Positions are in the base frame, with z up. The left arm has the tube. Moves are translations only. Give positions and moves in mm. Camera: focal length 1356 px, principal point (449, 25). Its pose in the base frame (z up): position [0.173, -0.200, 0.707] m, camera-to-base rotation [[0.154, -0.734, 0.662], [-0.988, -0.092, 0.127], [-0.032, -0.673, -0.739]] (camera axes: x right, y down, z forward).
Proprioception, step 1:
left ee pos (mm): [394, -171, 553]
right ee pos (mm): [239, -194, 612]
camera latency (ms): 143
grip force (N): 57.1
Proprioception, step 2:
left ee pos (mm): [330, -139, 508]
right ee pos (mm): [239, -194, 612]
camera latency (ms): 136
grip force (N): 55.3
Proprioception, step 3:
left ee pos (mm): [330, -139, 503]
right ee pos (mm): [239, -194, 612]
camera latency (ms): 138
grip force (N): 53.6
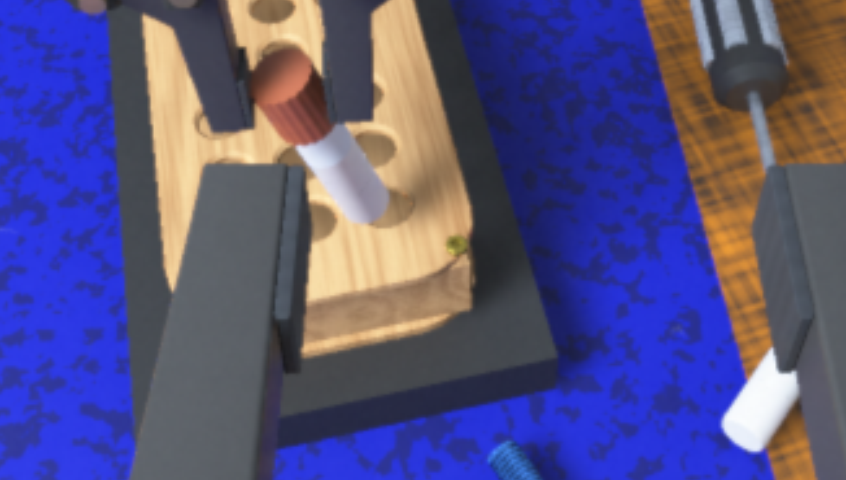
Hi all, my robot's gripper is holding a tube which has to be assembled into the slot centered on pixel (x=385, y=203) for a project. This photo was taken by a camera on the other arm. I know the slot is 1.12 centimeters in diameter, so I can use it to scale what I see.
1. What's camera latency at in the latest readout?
138 ms

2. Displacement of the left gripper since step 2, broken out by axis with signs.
[0, 0, -5]

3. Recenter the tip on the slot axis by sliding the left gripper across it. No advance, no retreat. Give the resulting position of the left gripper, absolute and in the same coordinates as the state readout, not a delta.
[337, -141, 503]

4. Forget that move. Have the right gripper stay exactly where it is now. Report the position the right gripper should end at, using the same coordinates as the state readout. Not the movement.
[239, -194, 612]
